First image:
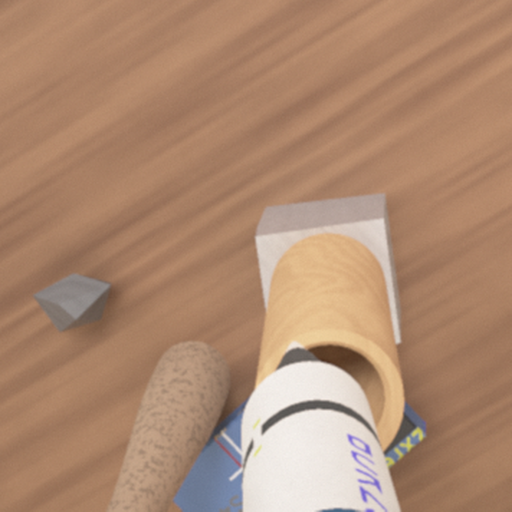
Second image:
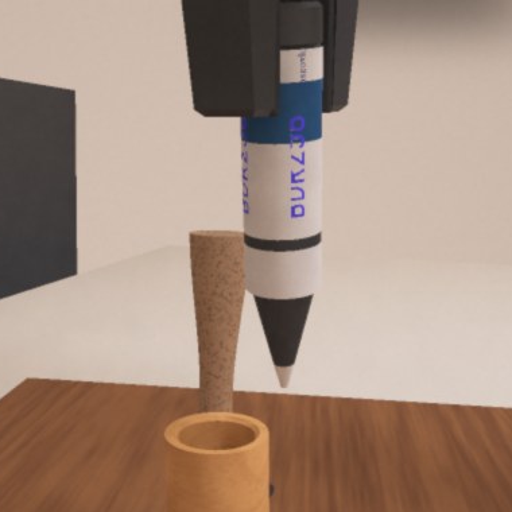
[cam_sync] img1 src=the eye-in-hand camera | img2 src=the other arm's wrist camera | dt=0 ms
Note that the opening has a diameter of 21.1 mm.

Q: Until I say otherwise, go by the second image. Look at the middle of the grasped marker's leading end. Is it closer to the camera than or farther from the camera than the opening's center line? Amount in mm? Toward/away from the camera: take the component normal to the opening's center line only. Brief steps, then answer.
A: The second image: leading end at (284, 386), opening at (216, 431)
The first image: leading end at (294, 346), opening at (329, 402)
Let g be the gap along the axis, d the offset away from the second image's camera, and s the offset to the right in the second image
s ≈ 17.7 mm
In the second image it looks 11.2 mm out along the axis: 0.92 g + 0.4 d - 0.02 s = 11.2
In the first image it looks -5.7 mm across the axis (right is positive): -0.8 d - 0.6 s = -5.7
Solving: g = 15.2 mm, d = -6.1 mm
So: 6.1 mm closer

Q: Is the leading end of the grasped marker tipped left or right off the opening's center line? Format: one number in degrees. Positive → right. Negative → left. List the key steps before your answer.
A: Leading end at (284, 386)
50 mm back along its center line: (281, 193)
If it were straight, that would be at (285, 189)
The difference has a component of 4.9 px left
At about 4.27 px/mm, that's 4.9 / 4.27 = 1.1 mm
Its rear end leans asin(1.1 / 50) = 1° that way, so its leading end points right
So: +1

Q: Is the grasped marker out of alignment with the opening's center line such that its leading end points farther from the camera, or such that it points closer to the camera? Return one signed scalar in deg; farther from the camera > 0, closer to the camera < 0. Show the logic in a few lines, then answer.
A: If it were straight, the grasped marker would be seen about 70° from end-on
It's seen about 64° from end-on
Its rear end leans 70 - 64 = 6° closer to the camera, so its leading end points farther from the camera
So: +6

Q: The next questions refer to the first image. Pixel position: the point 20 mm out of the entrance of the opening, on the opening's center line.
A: (329, 464)

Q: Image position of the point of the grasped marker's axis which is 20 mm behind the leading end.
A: (303, 402)

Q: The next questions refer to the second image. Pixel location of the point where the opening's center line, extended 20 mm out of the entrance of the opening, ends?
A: (215, 361)

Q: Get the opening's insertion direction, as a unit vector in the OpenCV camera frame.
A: [0.02, 0.96, 0.27]

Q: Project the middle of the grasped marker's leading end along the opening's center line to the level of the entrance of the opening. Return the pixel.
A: (283, 441)

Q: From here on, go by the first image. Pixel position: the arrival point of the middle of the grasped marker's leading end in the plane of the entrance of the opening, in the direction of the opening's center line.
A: (297, 309)

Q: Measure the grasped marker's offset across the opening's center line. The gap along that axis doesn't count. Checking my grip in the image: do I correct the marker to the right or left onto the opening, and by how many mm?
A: Right, 6.3 mm

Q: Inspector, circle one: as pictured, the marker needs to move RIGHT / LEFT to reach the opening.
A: Right
